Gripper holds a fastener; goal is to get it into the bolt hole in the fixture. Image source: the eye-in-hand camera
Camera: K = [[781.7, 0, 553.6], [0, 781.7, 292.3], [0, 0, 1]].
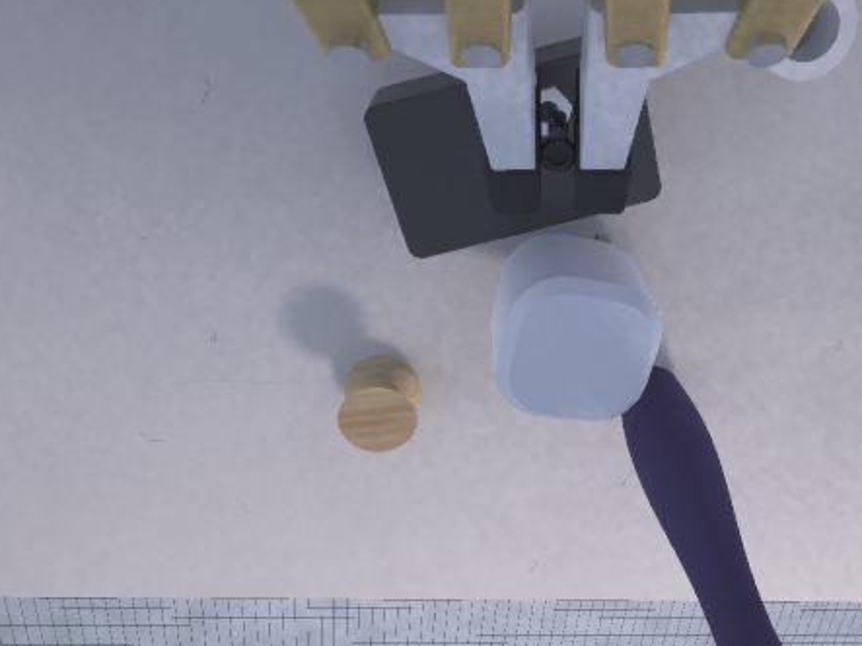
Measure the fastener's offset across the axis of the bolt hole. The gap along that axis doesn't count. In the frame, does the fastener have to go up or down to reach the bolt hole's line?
It has to go down in the frame.

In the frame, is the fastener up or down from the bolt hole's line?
It's up from the line in the frame.

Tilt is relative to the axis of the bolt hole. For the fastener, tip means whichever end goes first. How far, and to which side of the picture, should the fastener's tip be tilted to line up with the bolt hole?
6° to the left

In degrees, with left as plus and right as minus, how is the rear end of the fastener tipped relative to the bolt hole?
+6°

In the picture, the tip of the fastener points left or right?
right
